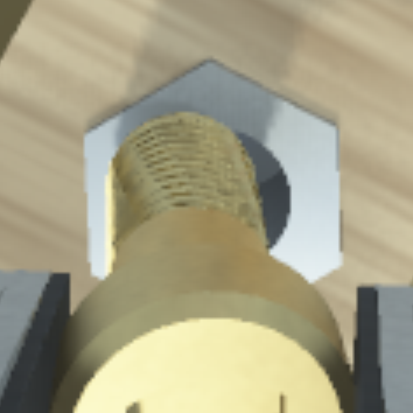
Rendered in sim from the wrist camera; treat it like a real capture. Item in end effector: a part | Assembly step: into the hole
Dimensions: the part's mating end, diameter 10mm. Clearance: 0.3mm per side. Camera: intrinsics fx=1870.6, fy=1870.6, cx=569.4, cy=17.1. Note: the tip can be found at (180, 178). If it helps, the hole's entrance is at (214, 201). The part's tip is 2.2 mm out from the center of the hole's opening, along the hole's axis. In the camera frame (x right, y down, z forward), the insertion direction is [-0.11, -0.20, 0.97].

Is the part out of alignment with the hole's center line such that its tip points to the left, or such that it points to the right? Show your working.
Tip at (180, 178)
30 mm back along its center line: (201, 380)
If it were straight, that would be at (130, 340)
The difference has a component of 79.5 px to the right
At about 19.13 px/mm, that's 79.5 / 19.13 = 4.2 mm
Its rear end leans asin(4.2 / 30) = 8° that way, so its tip points to the left
Final answer: left

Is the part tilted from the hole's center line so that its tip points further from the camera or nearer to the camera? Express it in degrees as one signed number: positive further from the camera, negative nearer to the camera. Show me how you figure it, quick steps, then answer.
Tip at (180, 178)
30 mm back along its center line: (201, 380)
If it were straight, that would be at (130, 340)
The difference has a component of 25.7 px further from the camera
At about 17.92 px/mm, that's 25.7 / 17.92 = 1.4 mm
Its rear end leans asin(1.4 / 30) = 3° that way, so its tip points nearer to the camera
Final answer: -3

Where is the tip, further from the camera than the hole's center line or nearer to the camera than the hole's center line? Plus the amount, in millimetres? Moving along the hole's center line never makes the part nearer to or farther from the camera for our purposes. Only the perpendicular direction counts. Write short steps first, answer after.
Tip at (180, 178), hole at (214, 201)
Gap along the axis ≈ 2.2 mm
Pushed straight in, it lands at (183, 169)
Its miss has a component of 24.0 px nearer to the camera
Scale that way ≈ 13.85 px/mm
Offset = 24.0 / 13.85 = 1.7 mm
Final answer: nearer, 1.7 mm
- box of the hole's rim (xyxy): [136, 128, 290, 273]
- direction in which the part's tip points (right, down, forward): [-0.23, -0.28, 0.93]
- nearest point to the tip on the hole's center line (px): (211, 211)
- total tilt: 8 deg
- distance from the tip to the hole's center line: 3.1 mm
